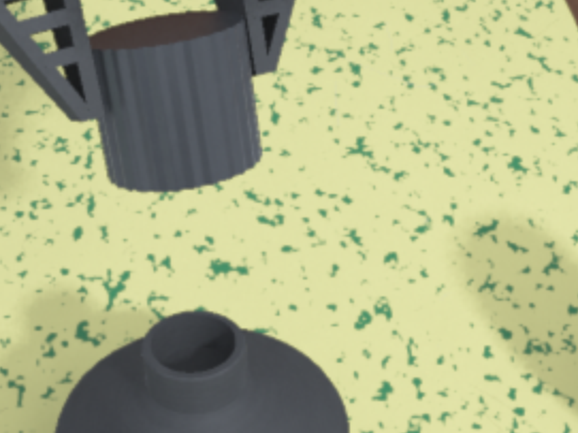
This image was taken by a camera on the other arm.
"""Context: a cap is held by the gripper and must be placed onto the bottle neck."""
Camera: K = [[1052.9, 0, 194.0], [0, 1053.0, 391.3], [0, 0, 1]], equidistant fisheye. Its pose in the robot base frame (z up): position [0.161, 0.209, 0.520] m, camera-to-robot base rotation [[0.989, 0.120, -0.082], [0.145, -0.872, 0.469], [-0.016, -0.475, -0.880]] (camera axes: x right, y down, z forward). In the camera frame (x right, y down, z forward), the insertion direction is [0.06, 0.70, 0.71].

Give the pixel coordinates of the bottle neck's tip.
[193, 342]
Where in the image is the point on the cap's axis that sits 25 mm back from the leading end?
[163, 33]
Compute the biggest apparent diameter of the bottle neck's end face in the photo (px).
100 px
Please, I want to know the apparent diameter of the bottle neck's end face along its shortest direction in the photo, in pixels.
68 px
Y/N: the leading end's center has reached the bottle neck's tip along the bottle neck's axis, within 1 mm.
no
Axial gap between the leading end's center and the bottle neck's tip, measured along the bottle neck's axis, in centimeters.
4.81 cm
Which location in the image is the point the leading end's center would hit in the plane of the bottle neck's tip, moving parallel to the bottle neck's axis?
[200, 352]
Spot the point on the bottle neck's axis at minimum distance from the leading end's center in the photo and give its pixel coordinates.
[176, 154]
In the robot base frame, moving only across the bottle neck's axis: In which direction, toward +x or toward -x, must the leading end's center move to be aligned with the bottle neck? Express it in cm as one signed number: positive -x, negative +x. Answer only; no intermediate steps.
0.20
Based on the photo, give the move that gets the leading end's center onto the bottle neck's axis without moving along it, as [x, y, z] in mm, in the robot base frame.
[-2.0, 2.9, -1.0]
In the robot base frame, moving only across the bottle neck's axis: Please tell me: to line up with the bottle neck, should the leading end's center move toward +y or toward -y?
+y
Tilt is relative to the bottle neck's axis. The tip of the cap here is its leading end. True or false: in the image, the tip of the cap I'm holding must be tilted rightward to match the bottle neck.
False
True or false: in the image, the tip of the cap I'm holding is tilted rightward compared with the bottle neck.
True
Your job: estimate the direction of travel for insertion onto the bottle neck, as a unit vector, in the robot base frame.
[0.09, -0.27, -0.96]
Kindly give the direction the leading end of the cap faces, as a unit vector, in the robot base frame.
[0.21, -0.48, -0.85]
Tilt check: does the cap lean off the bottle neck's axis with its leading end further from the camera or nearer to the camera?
nearer
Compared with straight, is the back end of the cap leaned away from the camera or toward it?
Away from the camera
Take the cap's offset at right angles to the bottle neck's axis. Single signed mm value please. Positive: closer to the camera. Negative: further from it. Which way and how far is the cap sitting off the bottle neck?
3.4
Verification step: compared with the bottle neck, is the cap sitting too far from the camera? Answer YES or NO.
NO
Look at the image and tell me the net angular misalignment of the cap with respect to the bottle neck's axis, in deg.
15 degrees
